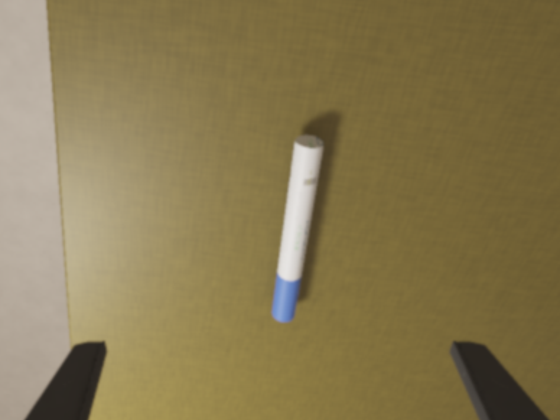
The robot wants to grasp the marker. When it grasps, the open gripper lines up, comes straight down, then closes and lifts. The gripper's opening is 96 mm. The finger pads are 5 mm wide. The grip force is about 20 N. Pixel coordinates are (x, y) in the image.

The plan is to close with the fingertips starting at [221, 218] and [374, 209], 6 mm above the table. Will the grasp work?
Yes
